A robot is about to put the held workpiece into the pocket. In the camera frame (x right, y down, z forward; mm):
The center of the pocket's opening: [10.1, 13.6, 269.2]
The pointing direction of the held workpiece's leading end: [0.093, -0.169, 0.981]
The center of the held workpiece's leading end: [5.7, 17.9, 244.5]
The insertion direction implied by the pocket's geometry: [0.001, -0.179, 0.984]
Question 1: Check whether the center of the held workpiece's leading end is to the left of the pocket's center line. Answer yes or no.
yes

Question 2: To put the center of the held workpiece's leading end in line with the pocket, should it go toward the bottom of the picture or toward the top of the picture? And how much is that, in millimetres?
down, 0.2 mm

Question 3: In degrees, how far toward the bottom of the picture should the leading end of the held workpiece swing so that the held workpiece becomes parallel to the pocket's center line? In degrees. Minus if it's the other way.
-0.6
